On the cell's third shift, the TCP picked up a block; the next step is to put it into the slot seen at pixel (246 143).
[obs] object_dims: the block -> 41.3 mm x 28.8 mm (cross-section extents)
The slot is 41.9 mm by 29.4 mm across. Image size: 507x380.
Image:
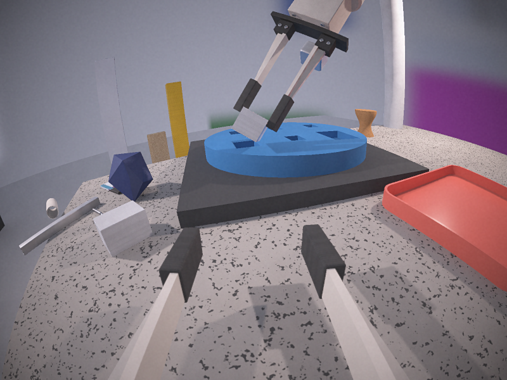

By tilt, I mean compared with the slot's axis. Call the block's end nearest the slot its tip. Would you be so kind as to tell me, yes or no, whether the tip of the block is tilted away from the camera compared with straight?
No
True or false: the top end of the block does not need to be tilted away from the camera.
True
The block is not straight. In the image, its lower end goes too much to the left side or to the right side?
left
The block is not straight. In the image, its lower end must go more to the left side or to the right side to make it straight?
right
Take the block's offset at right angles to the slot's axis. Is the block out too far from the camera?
No
